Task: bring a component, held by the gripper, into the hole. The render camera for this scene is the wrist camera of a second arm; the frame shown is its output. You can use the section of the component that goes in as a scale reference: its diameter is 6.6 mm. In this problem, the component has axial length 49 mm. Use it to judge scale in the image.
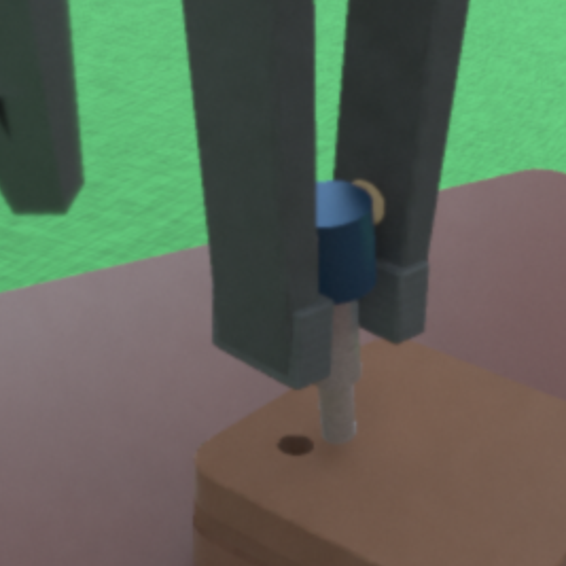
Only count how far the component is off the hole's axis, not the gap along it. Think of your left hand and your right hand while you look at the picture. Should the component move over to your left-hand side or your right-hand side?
It should move over to the left-hand side.
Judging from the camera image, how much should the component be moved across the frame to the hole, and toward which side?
8.0 mm toward the left
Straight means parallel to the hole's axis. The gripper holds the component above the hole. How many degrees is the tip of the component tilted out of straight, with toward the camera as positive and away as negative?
-6°
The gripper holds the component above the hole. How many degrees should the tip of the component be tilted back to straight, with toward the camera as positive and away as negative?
+6°
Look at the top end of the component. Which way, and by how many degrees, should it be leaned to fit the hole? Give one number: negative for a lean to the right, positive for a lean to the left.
-6°
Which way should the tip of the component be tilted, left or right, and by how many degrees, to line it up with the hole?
Left, 6 degrees
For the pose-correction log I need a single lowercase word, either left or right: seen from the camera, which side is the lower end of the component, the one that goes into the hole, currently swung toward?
right
